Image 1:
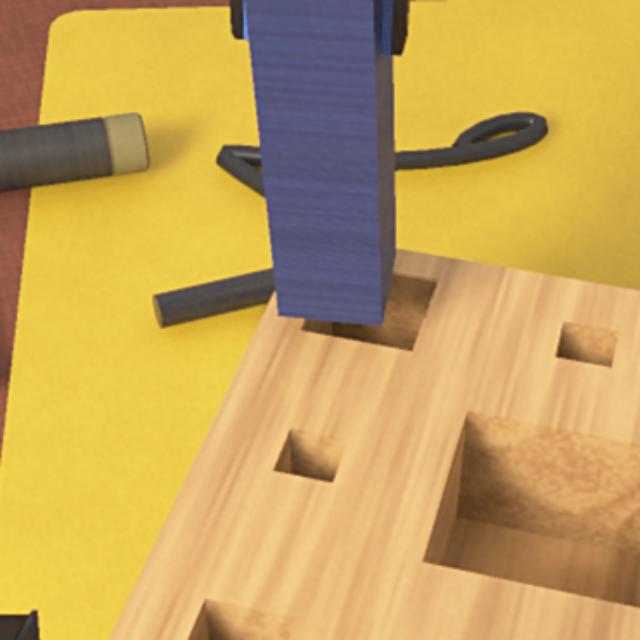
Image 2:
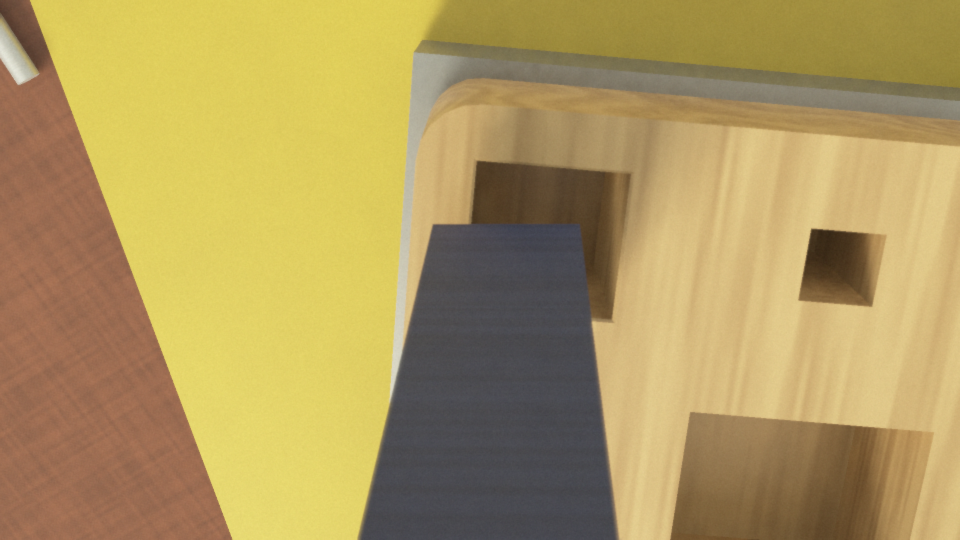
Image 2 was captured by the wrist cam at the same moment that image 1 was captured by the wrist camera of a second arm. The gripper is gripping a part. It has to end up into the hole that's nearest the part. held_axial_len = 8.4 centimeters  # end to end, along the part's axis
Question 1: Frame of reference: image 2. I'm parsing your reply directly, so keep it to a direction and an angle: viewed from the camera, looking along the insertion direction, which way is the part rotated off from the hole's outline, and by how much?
counterclockwise 6°

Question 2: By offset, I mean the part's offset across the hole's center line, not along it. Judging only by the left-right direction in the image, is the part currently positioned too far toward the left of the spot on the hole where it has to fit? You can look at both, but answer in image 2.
Yes

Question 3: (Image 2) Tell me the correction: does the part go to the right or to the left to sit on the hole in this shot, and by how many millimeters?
To the right, 7 millimeters

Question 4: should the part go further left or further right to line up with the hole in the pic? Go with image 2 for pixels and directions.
further right

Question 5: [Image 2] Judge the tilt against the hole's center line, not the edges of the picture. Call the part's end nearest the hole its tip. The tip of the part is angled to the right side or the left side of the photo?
It is angled to the right side.

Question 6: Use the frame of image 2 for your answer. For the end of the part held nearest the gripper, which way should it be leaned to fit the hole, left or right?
right

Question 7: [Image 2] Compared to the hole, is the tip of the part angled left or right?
Right.

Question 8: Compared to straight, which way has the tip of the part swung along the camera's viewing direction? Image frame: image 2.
Toward the camera

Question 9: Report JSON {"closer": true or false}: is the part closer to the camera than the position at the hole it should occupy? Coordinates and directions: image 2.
{"closer": false}
